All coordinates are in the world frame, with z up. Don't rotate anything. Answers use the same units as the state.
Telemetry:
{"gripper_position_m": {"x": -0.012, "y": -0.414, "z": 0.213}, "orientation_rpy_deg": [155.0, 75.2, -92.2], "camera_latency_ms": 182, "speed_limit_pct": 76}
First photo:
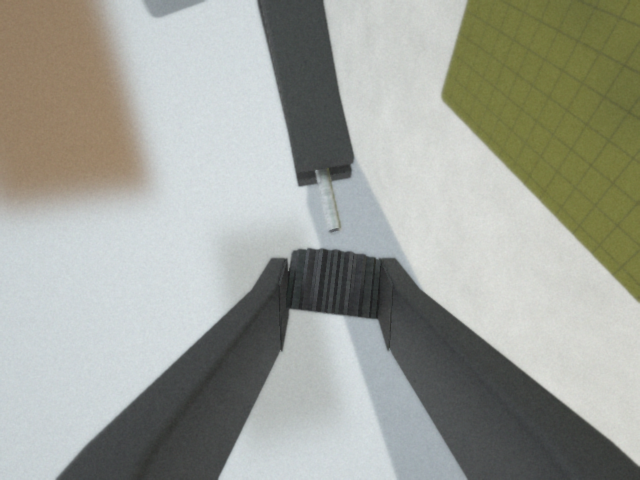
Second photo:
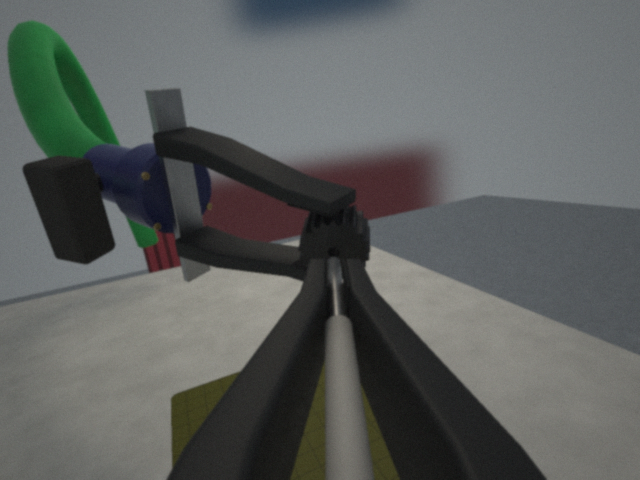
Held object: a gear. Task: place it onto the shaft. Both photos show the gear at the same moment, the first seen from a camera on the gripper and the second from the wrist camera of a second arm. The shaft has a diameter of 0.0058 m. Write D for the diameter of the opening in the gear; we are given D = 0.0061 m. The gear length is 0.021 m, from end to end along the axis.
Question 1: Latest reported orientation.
[155.0, 75.2, -92.2]

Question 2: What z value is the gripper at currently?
0.213
